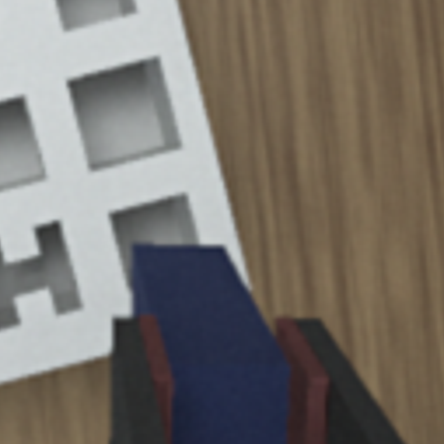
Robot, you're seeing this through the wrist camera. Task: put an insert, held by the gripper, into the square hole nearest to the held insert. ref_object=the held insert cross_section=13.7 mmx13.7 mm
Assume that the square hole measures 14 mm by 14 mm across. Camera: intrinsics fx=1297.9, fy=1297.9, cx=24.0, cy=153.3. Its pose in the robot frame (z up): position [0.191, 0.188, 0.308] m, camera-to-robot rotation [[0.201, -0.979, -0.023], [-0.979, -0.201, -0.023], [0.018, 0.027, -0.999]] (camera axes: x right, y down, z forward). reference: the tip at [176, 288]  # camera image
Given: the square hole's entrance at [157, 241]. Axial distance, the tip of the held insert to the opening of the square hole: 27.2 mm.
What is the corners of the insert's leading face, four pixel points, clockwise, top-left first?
[131, 243], [224, 244], [221, 332], [129, 331]

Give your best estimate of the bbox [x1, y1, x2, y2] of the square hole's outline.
[107, 191, 207, 291]

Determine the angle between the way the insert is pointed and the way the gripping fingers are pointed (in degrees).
0

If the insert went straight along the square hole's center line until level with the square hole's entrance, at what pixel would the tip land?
[155, 267]

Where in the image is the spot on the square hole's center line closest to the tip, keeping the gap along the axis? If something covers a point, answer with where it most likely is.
[179, 258]

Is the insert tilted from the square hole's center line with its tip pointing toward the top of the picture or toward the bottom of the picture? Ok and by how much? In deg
9 degrees up

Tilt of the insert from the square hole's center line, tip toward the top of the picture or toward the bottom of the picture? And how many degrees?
9 degrees up

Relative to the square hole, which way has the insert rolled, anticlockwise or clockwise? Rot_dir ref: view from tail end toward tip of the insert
Clockwise

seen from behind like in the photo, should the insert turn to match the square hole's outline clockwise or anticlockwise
anticlockwise

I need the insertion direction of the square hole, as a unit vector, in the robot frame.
[0.00, 0.00, -1.00]

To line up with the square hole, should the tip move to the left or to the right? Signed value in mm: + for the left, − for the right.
0

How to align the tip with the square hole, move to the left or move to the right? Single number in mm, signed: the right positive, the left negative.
0

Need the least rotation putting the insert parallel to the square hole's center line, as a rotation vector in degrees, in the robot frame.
[0, 9, 0]

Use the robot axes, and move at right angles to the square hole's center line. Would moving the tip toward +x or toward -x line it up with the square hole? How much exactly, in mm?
4 mm +x

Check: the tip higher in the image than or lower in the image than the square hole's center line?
Lower

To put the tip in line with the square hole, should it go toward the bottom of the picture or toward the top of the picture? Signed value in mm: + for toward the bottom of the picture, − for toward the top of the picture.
-4

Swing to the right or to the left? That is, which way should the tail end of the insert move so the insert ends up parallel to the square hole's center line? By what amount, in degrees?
2 degrees right
